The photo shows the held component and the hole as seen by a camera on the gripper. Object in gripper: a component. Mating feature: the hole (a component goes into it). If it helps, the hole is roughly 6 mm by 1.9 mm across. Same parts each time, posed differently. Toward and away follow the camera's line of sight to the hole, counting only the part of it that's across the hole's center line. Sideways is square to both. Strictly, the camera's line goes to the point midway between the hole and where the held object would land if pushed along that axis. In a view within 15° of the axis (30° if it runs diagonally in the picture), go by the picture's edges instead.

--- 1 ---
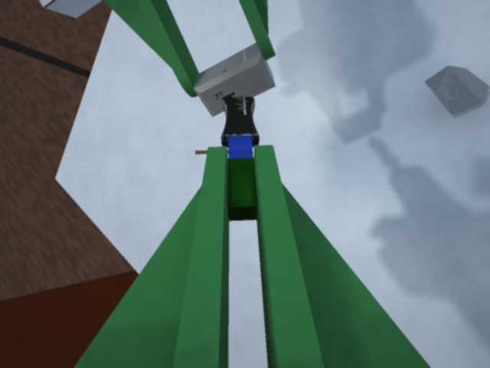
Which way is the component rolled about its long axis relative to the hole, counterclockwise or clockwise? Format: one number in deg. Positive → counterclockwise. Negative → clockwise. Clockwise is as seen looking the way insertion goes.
-25.8
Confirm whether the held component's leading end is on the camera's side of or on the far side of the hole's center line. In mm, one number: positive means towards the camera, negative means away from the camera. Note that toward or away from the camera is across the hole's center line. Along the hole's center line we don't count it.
3.5
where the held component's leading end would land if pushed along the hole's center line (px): (238, 89)
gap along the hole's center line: 6.2 mm

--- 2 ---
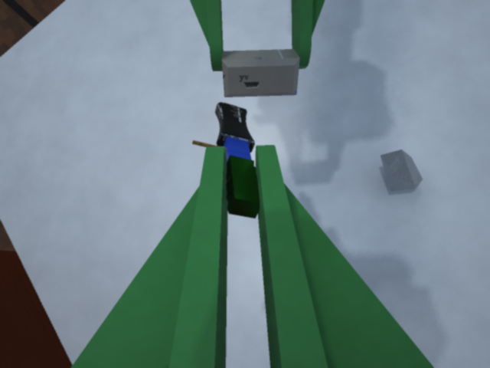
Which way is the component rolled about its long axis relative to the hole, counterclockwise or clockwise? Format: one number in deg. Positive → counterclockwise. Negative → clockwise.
-19.8
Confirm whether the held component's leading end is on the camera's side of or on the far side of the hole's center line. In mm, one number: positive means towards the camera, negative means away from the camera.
-5.4
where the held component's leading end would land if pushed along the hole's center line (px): (230, 99)
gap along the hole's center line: 5.9 mm

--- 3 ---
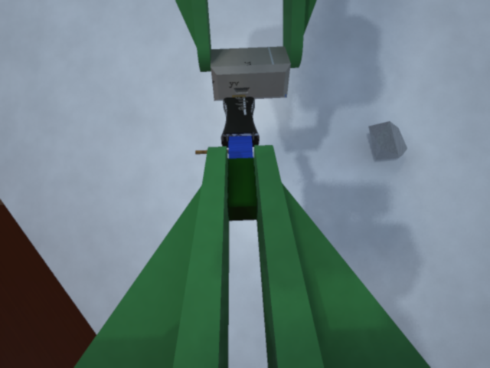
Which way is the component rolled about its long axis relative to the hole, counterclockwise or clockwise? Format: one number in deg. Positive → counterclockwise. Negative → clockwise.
0.2
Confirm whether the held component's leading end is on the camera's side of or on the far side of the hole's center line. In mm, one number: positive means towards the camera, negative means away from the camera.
-0.2
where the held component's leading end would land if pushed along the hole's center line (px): (238, 91)
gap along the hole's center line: 3.4 mm

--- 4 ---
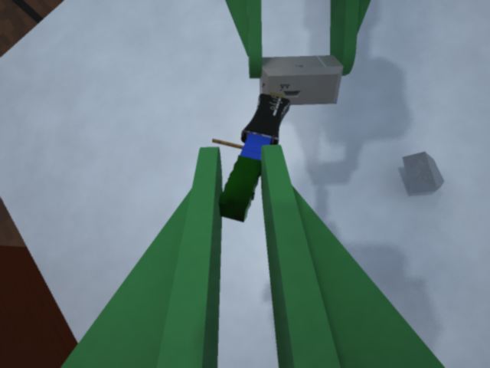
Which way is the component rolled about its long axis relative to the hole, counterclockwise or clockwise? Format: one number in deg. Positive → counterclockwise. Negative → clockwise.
-7.0
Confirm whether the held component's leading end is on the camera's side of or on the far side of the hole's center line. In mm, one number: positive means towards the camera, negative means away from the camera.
2.3
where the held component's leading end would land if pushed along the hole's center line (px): (276, 93)
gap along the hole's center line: 1.3 mm

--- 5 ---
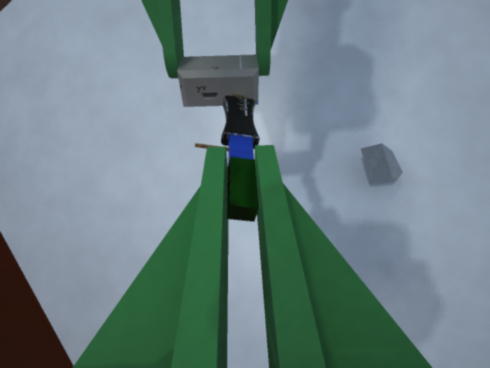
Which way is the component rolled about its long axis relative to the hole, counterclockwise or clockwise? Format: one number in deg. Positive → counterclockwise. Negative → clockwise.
-11.3
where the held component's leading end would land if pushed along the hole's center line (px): (238, 96)
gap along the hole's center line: 0.2 mm
